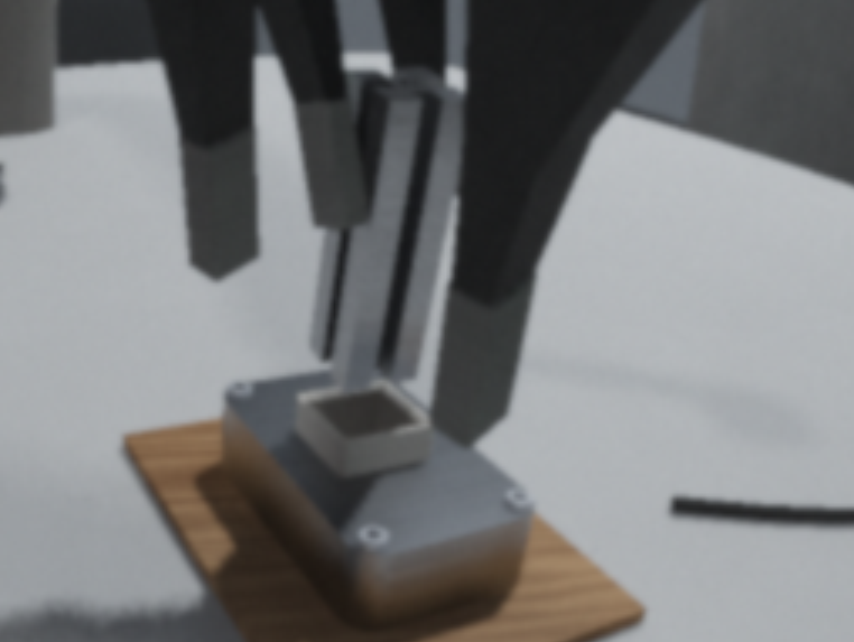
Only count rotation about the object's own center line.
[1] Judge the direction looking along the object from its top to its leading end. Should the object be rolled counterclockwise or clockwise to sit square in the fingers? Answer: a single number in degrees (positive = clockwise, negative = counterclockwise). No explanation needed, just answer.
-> -16
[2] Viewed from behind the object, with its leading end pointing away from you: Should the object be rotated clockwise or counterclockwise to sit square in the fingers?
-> counterclockwise
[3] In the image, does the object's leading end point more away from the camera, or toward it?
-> away
